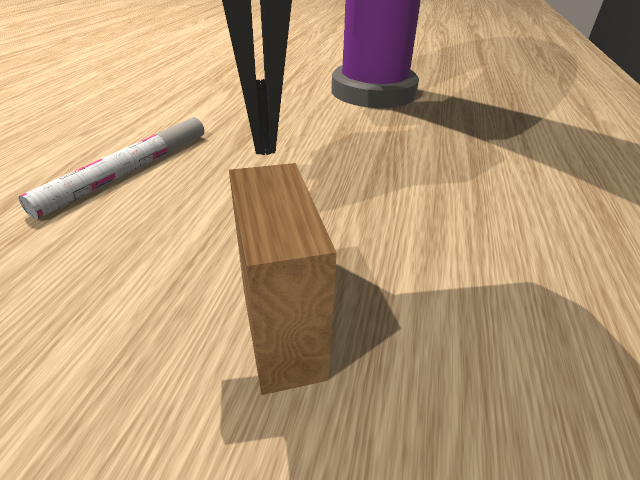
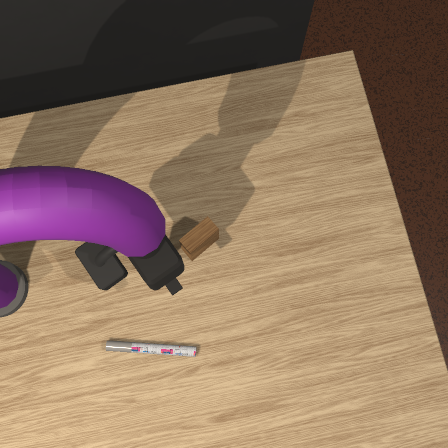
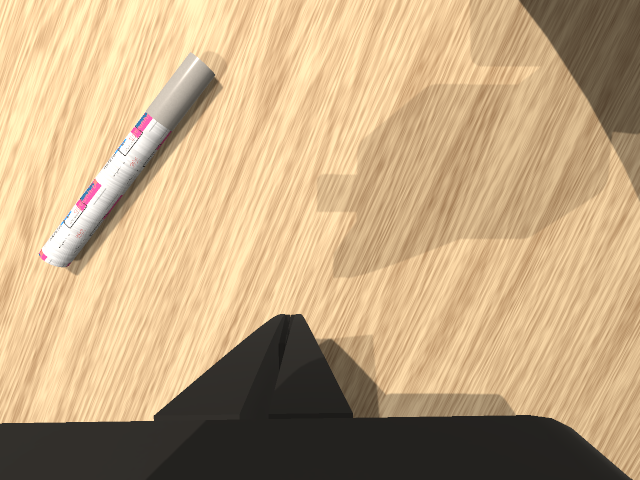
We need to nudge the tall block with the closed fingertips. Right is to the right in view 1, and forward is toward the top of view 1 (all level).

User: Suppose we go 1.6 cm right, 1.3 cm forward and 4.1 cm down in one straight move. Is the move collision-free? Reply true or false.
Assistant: true
